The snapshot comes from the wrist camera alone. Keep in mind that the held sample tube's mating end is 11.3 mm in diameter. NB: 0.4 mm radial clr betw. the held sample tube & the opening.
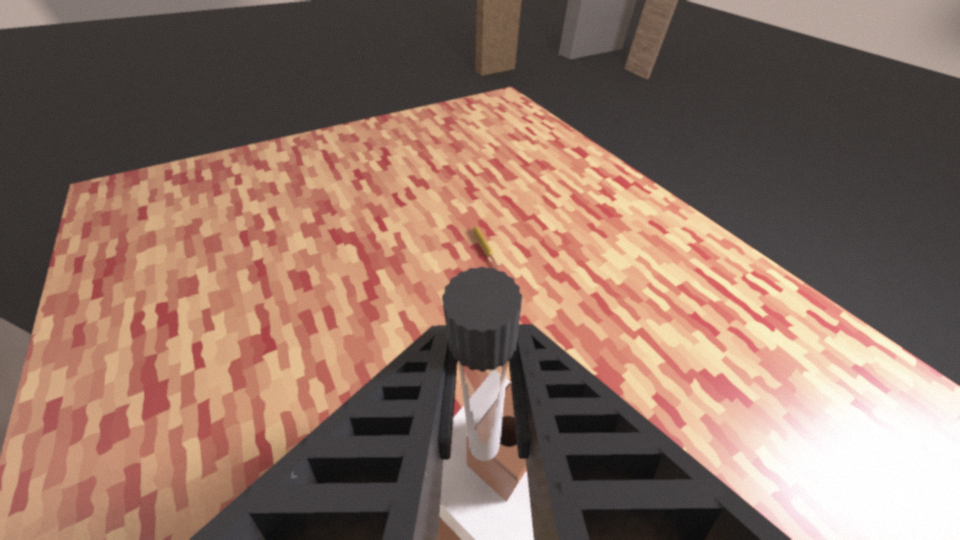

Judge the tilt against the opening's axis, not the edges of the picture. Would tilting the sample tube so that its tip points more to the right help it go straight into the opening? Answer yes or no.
no
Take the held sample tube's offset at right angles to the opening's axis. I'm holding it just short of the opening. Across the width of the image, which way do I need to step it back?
To the right.
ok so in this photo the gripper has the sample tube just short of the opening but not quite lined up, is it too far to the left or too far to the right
too far to the left
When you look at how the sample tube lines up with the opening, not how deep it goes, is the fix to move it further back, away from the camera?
Yes
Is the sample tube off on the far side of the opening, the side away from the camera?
No
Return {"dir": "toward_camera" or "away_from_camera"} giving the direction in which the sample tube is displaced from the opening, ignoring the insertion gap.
{"dir": "toward_camera"}
